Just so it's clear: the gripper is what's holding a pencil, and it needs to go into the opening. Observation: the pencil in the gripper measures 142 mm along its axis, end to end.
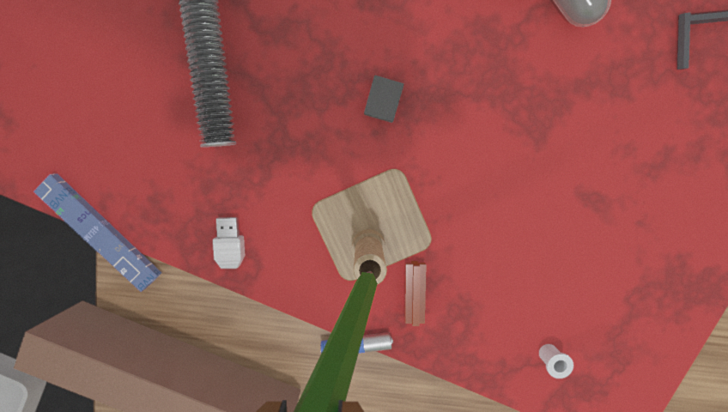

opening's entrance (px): (370, 270)
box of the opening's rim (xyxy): [359, 259, 381, 281]
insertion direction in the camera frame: [0.00, -0.16, 0.99]
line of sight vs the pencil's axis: 15°
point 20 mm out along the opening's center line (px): (370, 283)
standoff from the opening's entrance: 2 mm
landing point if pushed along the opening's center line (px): (370, 270)

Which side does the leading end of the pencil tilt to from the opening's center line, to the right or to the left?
right

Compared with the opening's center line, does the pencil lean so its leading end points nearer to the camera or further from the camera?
further
